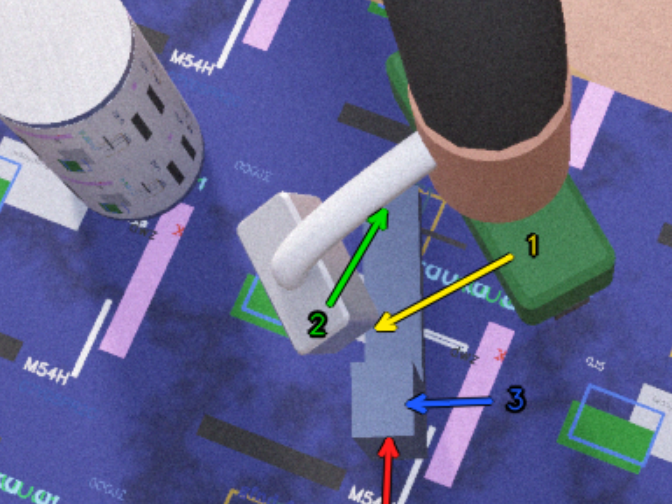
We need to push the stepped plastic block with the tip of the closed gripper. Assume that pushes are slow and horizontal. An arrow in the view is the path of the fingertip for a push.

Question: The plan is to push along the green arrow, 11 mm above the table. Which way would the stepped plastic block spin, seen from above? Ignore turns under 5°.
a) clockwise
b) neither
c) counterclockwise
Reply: a
